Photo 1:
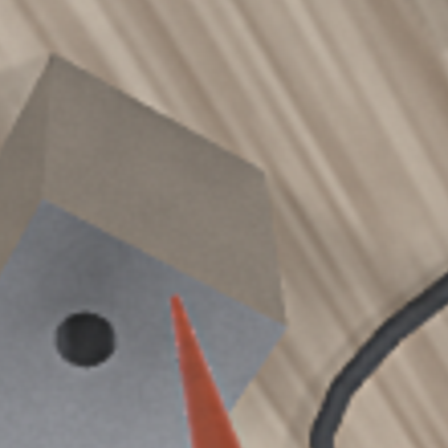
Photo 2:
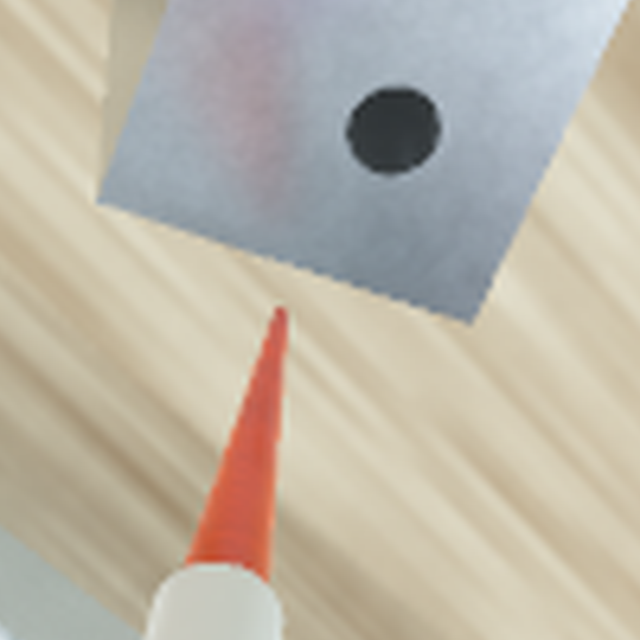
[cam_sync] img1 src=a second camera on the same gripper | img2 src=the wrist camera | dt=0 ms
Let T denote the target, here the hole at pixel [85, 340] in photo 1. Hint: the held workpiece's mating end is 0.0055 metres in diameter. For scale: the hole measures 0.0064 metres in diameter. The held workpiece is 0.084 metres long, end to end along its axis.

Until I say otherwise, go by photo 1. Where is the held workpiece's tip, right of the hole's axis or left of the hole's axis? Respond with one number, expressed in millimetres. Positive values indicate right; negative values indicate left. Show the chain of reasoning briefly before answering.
Leading end at (175, 300), hole at (85, 340)
Gap along the axis ≈ 7.4 mm
Pushed straight in, it lands at (173, 265)
Its miss has a component of 88.6 px right
Scale that way ≈ 9.82 px/mm
Offset = 88.6 / 9.82 = 9.0 mm
=> 9.0
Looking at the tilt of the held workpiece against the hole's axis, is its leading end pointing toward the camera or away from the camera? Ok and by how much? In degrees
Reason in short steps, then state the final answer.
Leading end at (175, 300)
20 mm back along its center line: (205, 410)
If it were straight, that would be at (180, 406)
The difference has a component of 4.8 px away from the camera
At about 9.73 px/mm, that's 4.8 / 9.73 = 0.5 mm
Its rear end leans asin(0.5 / 20) = 1° that way, so its leading end points toward the camera
=> Toward, 1°
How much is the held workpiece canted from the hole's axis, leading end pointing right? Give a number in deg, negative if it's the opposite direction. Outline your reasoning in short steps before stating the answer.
Leading end at (175, 300)
20 mm back along its center line: (205, 410)
If it were straight, that would be at (180, 406)
The difference has a component of 25.0 px right
At about 11.15 px/mm, that's 25.0 / 11.15 = 2.2 mm
Its rear end leans asin(2.2 / 20) = 6° that way, so its leading end points left
=> -6
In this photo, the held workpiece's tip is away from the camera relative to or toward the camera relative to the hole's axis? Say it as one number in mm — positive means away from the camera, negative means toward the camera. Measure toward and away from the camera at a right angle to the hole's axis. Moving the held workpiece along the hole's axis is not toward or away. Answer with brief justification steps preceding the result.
Photo 1: leading end at (175, 300), hole at (85, 340)
Photo 2: leading end at (281, 314), hole at (393, 130)
Let g be the gap along the axis, d the offset away from photo 1's camera, and s the offset to the right in photo 1
s ≈ 9.0 mm
In photo 1 it looks -4.1 mm out along the axis: 0.48 g + 0.88 d - 0.04 s = -4.1
In photo 2 it looks 10.7 mm out along the axis: 0.41 g - 0.91 d = 10.7
Solving: g = 7.5 mm, d = -8.4 mm
=> -8.4
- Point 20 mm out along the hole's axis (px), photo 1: (83, 443)
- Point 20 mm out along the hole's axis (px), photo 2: (409, 265)
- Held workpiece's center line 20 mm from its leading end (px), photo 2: (250, 462)
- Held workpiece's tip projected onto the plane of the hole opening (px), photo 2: (279, 264)
